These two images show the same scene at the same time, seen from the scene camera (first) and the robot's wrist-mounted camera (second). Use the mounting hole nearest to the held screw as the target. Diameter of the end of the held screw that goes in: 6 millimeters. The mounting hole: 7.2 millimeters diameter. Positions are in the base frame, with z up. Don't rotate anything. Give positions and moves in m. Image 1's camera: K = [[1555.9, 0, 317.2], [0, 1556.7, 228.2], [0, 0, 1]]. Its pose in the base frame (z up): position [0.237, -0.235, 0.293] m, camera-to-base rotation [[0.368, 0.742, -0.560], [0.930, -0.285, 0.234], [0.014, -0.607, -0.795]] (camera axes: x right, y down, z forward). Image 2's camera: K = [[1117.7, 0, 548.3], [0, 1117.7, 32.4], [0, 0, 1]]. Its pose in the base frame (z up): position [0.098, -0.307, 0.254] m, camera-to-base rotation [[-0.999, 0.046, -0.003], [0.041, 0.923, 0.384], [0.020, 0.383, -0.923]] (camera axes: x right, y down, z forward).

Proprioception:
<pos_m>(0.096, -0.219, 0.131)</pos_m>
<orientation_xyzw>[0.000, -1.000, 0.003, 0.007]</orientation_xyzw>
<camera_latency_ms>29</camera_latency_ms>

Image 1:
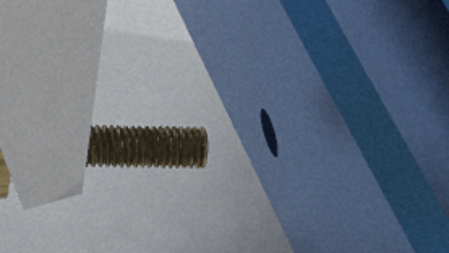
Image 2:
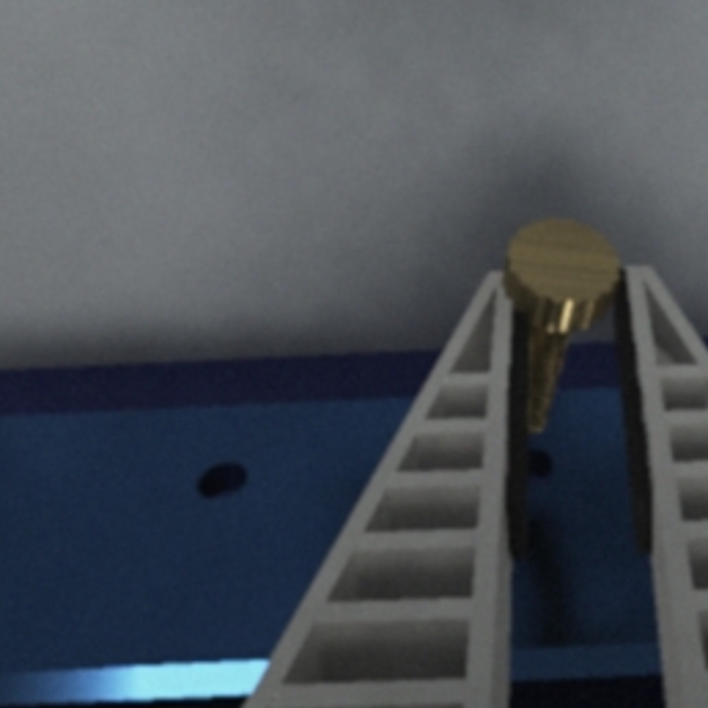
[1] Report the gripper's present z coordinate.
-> 0.131
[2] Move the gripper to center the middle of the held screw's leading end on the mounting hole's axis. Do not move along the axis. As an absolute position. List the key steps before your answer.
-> Now at (0.096, -0.219, 0.131)
Move by (0.000, 0.000, -0.001)
x: 0.096 + 0.000 = 0.096
y: -0.219 + 0.000 = -0.219
z: 0.131 - 0.001 = 0.130
Answer: (0.096, -0.219, 0.130)
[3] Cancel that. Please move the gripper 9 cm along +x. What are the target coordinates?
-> (0.186, -0.219, 0.131)
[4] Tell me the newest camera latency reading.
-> 29 ms
